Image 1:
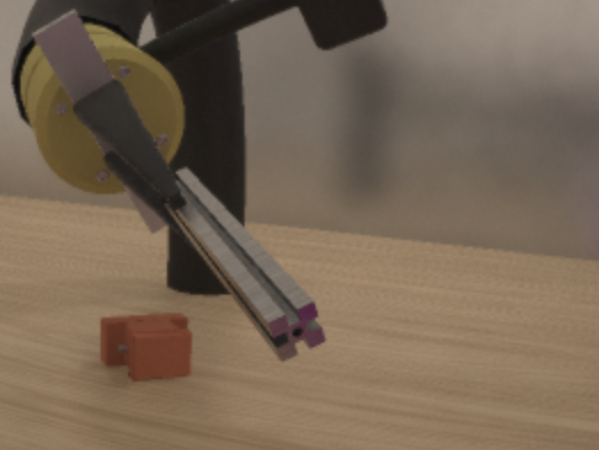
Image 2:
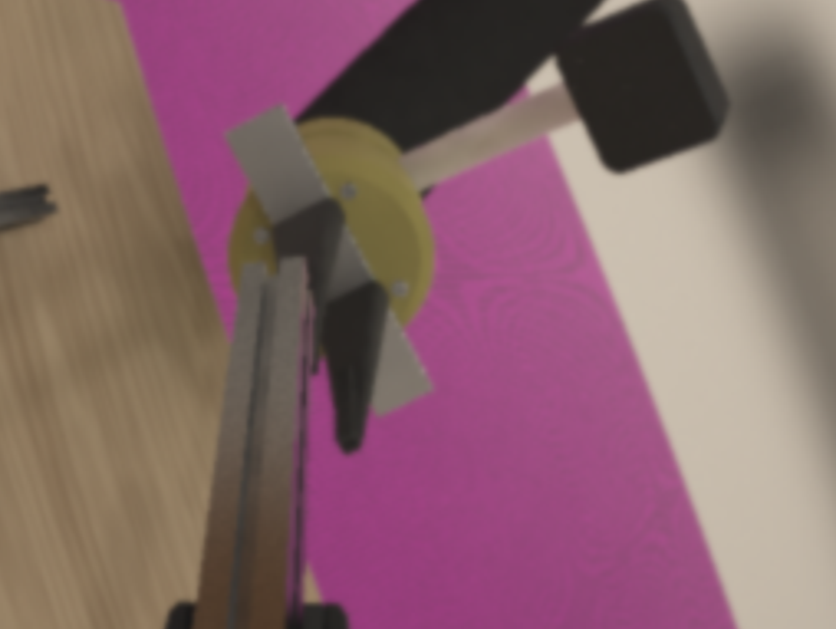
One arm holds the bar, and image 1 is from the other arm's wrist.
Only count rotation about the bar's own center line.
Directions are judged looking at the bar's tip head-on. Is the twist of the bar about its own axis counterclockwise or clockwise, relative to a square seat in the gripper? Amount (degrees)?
8.7° clockwise
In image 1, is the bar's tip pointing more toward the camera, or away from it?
Toward
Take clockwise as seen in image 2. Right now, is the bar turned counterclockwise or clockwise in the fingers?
Counterclockwise
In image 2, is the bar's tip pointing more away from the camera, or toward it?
Away
